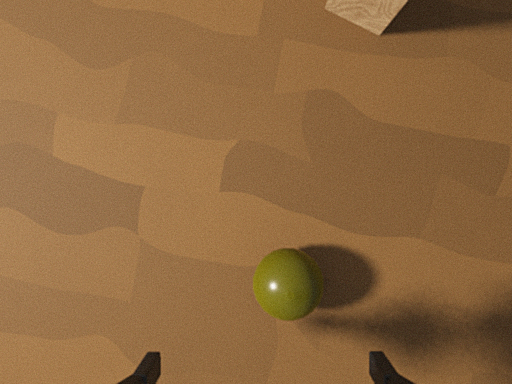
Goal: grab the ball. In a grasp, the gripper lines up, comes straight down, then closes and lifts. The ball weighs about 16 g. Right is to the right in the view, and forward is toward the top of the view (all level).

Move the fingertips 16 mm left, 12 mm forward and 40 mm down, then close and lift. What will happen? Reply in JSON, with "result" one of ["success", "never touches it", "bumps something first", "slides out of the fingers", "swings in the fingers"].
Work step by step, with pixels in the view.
Open fingertips: (154, 300) and (315, 300)
Their height above the table: 20 mm
Way in: a finger hits the ball at (318, 297).
Answer: {"result": "bumps something first"}

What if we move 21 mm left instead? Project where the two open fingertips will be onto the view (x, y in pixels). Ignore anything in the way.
(110, 362) and (316, 362)

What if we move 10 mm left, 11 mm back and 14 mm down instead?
(148, 368) and (335, 368)

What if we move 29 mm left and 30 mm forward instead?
(91, 290) and (298, 289)
